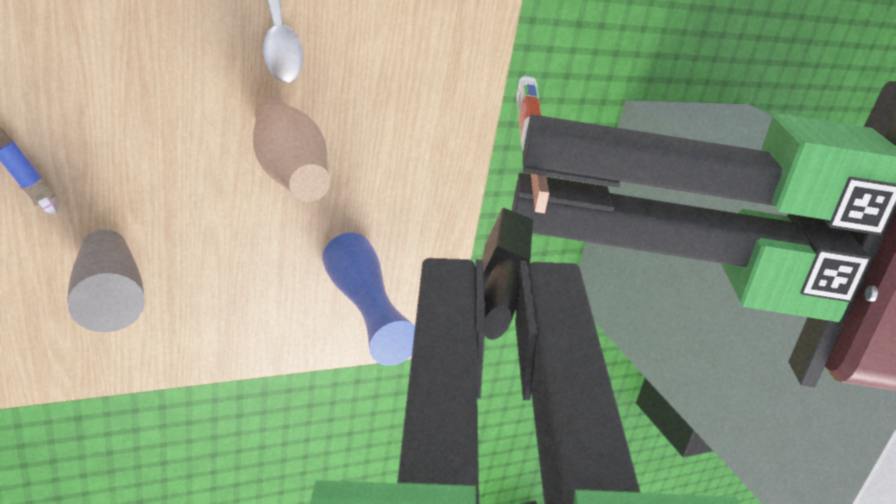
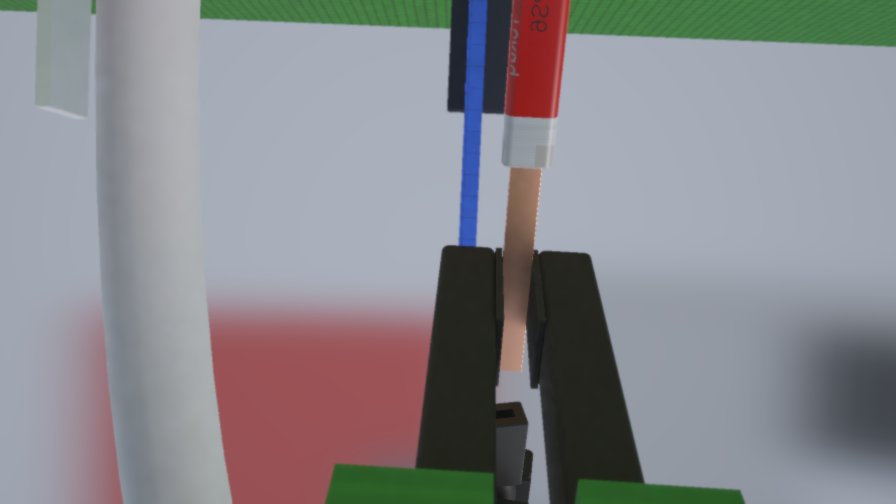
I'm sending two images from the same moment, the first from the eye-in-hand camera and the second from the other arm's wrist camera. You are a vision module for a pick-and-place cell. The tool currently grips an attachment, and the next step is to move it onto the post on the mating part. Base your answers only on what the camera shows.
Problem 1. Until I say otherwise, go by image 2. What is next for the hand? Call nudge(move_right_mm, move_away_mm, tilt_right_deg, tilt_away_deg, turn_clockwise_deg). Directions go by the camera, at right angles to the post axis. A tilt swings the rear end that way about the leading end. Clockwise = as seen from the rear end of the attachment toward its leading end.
nudge(0.4, -10.6, 0, -4, -13)

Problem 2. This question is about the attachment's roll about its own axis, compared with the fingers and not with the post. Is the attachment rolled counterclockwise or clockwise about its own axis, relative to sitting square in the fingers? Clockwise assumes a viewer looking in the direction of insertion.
Clockwise
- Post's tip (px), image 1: (542,202)
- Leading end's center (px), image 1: (508,232)
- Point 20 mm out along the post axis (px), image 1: (546,231)
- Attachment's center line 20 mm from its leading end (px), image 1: (504,266)
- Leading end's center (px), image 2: (501,414)
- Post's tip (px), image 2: (507,367)
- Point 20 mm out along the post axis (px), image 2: (501,429)
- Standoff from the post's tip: 23 mm
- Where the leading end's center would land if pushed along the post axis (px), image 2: (508,343)
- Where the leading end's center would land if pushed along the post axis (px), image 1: (507,198)
